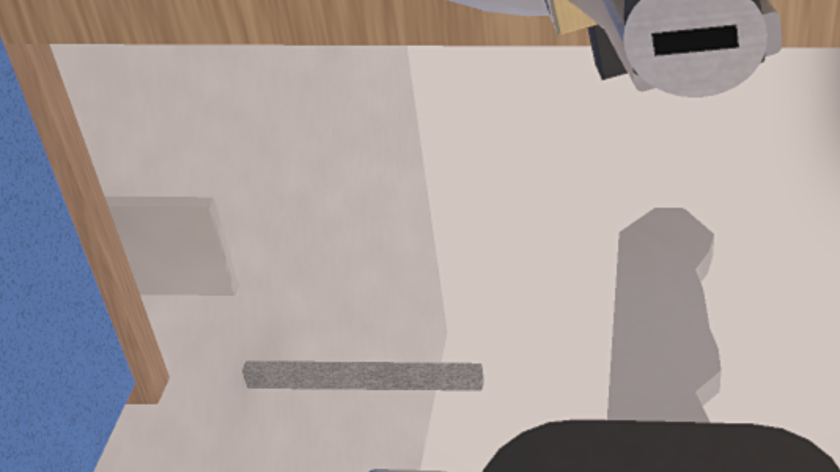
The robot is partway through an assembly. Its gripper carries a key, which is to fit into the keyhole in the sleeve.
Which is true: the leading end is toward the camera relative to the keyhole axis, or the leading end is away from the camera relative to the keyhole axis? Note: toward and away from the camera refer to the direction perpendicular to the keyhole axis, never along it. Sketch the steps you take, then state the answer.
Leading end at (669,218), keyhole at (695,40)
Gap along the axis ≈ 24.7 mm
Pushed straight in, it lands at (672,46)
Its miss has a component of 6.5 px away from the camera
Scale that way ≈ 8.39 px/mm
Offset = 6.5 / 8.39 = 0.8 mm
Answer: Away
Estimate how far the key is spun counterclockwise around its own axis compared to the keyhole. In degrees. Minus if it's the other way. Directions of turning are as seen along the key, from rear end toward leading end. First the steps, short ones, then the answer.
Across its leading end, its midline runs from (654,218) to (683,219)
Matched to the keyhole, that would run from (654,219) to (683,217)
So it's rolled about 8° clockwise
Answer: -8
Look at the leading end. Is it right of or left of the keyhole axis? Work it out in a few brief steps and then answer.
Leading end at (669,218), keyhole at (695,40)
Gap along the axis ≈ 24.7 mm
Pushed straight in, it lands at (672,46)
Its miss has a component of 22.4 px left
Scale that way ≈ 10.16 px/mm
Offset = 22.4 / 10.16 = 2.2 mm
Answer: Left
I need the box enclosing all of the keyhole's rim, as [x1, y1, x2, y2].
[650, 23, 739, 56]
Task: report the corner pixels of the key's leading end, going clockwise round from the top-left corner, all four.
(654,207), (684,208), (683,229), (654,229)
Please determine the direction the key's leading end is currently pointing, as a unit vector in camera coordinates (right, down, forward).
[0.04, -0.68, 0.73]
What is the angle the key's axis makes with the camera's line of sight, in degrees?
44°
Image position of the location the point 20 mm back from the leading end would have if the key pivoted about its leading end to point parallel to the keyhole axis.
(665,413)
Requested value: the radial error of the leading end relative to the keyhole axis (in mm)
2.3 mm
